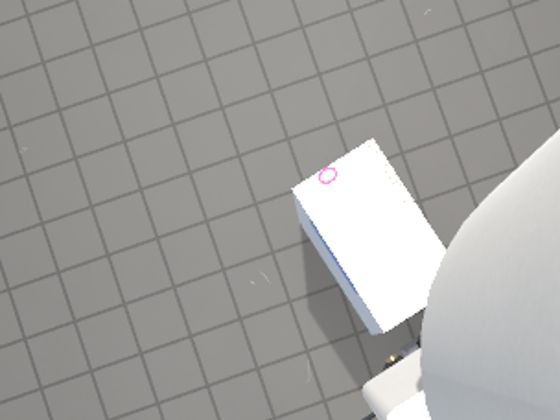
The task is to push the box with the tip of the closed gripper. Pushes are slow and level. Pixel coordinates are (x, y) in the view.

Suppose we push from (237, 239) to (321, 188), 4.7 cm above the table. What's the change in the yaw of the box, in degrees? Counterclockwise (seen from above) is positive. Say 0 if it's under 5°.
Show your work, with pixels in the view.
In the view, it goes mostly right.
The center of mass is at (372, 248). Projected to the push's height, it's at (376, 239).
The push's line passes above the center of mass.
Pushing right, above the center of mass, turns it clockwise.
Answer: -27
